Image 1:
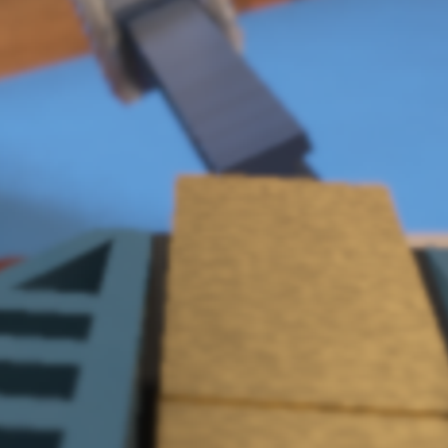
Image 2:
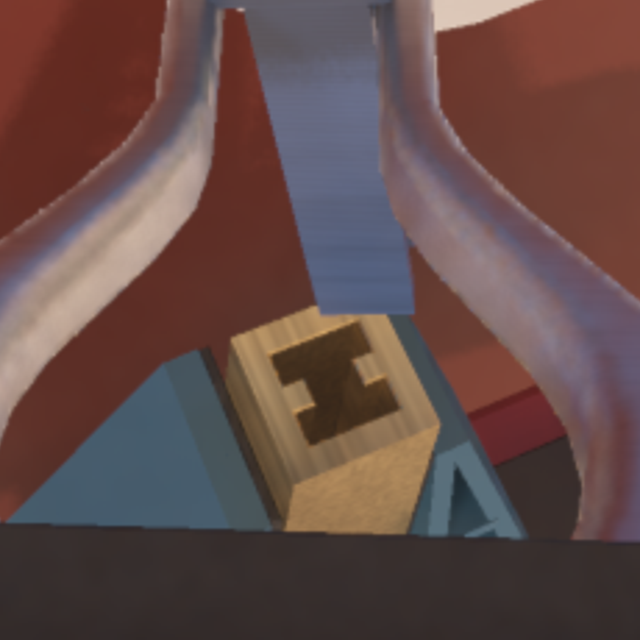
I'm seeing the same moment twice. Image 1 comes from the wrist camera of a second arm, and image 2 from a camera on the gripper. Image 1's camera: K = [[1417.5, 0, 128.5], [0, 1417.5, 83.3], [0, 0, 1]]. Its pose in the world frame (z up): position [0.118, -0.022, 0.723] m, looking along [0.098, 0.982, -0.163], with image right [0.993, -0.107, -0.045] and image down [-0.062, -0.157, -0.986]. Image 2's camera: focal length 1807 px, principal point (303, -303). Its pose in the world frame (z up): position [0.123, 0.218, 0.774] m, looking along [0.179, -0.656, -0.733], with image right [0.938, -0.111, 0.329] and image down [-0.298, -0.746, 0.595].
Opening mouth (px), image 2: (334, 380)
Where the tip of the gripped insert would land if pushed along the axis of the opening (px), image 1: (293, 285)
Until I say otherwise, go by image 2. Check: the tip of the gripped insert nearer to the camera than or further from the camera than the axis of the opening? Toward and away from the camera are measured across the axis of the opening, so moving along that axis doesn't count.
Further
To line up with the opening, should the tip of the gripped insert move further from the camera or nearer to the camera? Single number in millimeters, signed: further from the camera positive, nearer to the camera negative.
-1.3
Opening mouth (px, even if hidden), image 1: (273, 276)
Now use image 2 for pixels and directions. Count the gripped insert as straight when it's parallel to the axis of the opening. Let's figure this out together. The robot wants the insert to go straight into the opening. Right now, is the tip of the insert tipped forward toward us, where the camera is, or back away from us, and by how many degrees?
Back away from us, 7 degrees.
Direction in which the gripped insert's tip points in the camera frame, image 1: [0.15, 0.28, -0.95]
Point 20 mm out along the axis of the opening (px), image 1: (262, 174)
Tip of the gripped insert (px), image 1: (279, 191)
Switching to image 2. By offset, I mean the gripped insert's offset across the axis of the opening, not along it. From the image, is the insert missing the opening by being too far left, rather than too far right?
No
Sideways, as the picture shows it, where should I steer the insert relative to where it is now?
Further left
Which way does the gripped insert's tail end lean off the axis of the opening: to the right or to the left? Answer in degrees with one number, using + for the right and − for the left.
-10
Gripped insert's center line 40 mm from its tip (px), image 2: (318, 13)
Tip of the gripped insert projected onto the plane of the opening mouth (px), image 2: (345, 368)
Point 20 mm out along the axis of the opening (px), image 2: (358, 269)
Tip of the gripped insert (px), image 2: (367, 268)
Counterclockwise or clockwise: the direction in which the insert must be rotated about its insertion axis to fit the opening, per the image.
counterclockwise
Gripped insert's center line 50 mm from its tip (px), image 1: (168, 35)
